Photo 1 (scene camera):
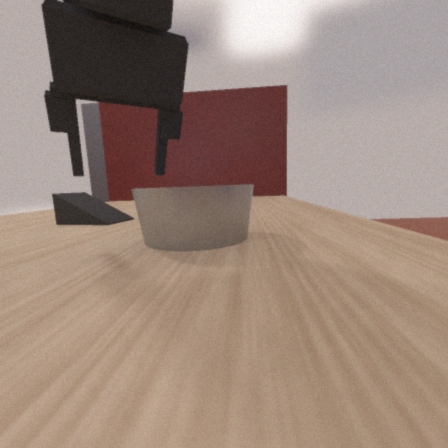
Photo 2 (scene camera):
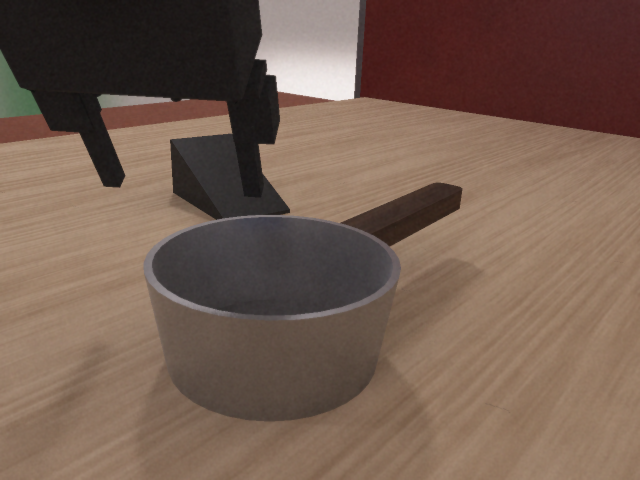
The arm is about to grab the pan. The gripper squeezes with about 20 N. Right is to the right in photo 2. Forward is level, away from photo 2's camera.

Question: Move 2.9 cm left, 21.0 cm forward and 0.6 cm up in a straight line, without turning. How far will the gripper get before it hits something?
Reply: All the way
